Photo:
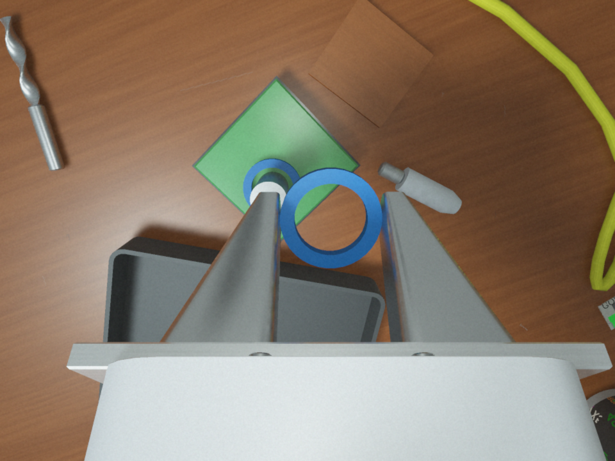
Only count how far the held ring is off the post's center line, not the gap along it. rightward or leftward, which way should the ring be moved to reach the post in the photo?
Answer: leftward

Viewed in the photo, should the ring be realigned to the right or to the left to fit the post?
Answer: Left

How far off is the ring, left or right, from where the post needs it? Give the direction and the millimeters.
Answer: 23.1 mm right

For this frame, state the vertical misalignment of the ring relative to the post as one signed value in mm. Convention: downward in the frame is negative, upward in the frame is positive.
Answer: +6.1 mm

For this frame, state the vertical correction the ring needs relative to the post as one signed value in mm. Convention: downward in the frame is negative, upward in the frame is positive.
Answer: -6.1 mm

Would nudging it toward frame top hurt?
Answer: Yes
